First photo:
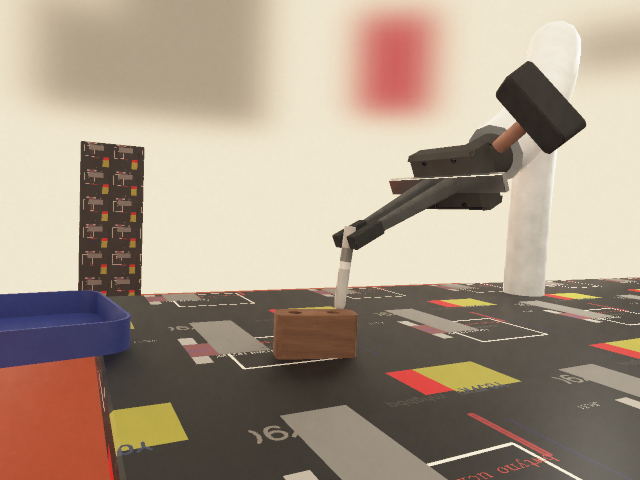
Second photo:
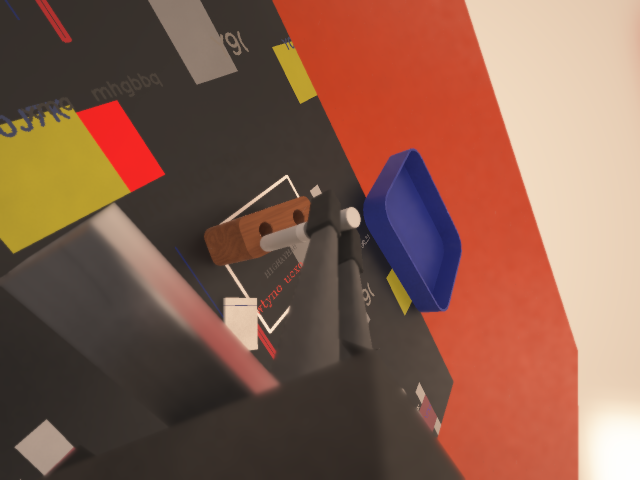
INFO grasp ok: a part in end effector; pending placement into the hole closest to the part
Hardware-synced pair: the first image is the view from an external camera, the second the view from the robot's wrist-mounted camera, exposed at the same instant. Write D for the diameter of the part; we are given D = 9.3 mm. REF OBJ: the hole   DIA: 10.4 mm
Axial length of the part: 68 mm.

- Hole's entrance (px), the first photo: (333, 312)
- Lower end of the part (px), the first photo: (338, 309)
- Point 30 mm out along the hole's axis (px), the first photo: (334, 274)
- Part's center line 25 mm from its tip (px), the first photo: (343, 279)
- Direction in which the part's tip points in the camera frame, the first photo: [-0.13, 0.99, 0.08]
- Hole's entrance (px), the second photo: (266, 230)
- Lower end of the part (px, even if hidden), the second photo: (263, 244)
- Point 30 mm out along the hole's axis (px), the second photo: (304, 220)
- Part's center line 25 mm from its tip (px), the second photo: (291, 236)
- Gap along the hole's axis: 0.0005 m
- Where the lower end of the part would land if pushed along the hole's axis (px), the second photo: (262, 244)
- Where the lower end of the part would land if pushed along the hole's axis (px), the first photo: (338, 310)

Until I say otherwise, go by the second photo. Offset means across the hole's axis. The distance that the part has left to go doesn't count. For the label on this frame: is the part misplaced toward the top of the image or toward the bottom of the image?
Bottom

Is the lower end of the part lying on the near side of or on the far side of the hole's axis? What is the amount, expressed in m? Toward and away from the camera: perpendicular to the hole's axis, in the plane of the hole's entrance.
Near side, 0.0056 m

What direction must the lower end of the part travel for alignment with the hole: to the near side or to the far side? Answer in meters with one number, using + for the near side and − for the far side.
-0.0056

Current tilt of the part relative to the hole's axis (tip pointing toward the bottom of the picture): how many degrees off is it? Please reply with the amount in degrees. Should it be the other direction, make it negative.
2

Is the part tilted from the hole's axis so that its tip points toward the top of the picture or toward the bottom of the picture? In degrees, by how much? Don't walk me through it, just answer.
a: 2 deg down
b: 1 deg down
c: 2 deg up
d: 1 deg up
a

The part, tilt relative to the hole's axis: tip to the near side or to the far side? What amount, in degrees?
Far side, 5 deg

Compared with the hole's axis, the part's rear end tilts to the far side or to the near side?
Near side

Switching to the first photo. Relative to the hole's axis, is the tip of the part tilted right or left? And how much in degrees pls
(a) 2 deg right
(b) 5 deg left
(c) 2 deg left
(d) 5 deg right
b
